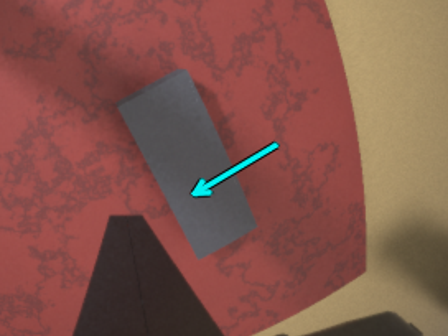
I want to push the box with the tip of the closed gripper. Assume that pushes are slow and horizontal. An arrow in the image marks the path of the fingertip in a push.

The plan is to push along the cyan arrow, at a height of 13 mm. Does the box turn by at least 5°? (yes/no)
yes
